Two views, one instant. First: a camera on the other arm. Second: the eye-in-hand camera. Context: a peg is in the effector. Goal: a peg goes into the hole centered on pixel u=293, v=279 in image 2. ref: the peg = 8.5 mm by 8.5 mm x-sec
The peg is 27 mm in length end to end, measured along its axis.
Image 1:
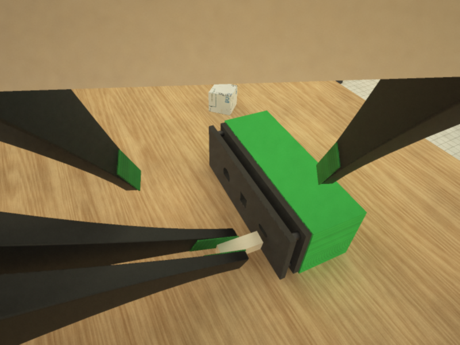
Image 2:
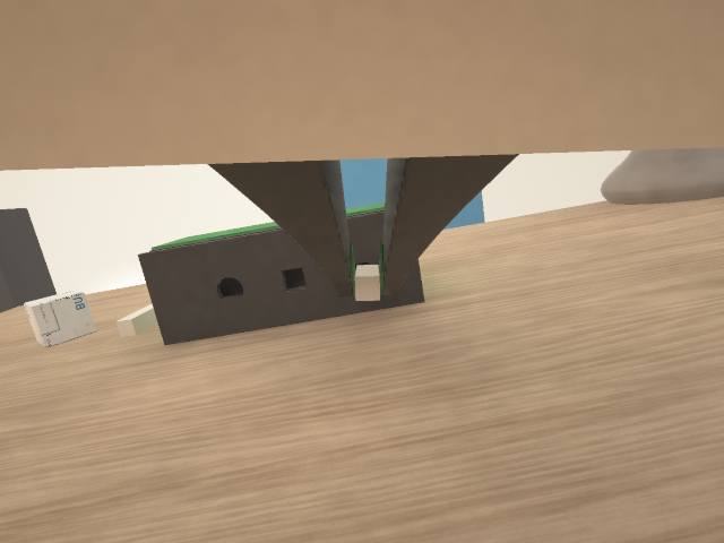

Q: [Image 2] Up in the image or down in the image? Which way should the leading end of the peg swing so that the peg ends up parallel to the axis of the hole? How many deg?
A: 2.7° up
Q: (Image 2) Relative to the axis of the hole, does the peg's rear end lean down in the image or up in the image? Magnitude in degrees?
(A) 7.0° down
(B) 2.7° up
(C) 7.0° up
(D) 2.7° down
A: B
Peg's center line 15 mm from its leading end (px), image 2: (367, 282)
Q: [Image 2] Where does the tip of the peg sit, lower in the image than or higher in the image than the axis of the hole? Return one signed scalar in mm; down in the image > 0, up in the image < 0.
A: -2.9
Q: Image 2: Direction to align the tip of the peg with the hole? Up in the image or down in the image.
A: Down
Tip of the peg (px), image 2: (367, 275)
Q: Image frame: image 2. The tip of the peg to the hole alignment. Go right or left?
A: Left
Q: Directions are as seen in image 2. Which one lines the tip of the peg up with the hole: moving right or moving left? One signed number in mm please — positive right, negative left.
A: -31.2
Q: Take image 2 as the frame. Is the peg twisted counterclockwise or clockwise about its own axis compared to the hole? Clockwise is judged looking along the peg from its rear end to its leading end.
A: Clockwise
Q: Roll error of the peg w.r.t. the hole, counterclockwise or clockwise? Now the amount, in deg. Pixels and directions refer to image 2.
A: 8.0° clockwise
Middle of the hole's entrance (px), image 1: (243, 200)
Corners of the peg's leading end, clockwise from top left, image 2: (357, 265), (378, 264), (378, 285), (357, 285)
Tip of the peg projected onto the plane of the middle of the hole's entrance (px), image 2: (367, 272)
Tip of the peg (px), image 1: (258, 240)
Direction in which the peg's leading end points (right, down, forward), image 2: [0.00, -0.17, 0.99]
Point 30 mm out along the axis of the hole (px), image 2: (279, 298)
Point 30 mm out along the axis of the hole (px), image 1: (202, 214)
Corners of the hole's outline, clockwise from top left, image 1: (240, 191), (246, 200), (245, 209), (239, 200)
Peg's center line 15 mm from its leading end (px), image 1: (237, 247)
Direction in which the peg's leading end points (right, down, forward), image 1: [0.90, -0.24, 0.36]
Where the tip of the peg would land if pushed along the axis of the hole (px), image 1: (265, 237)
